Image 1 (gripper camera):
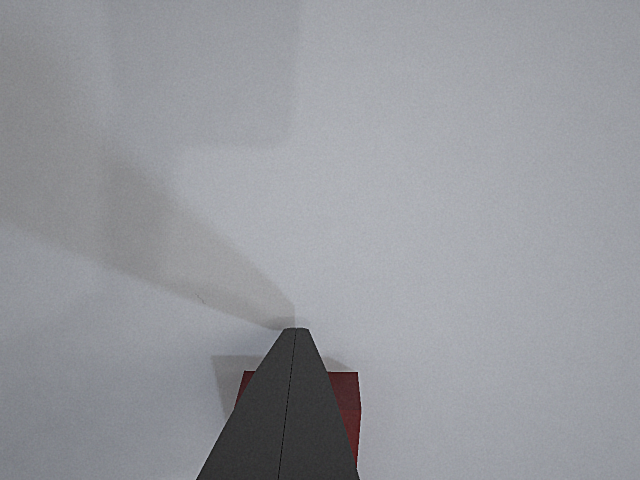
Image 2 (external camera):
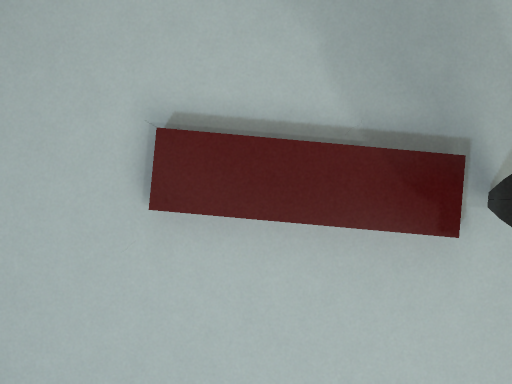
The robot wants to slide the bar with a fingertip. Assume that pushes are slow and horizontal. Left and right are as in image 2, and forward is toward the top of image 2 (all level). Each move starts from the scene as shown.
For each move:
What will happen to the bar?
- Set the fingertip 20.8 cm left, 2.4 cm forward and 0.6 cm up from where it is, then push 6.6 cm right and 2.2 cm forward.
It slides, and turns clockwise by about 15° (seen from above).
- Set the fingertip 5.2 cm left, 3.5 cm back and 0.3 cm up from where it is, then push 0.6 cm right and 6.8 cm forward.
It slides, and turns counterclockwise by about 30° (seen from above).
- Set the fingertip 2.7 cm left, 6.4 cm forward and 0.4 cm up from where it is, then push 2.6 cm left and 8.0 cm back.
It slides, and turns clockwise by about 25° (seen from above).
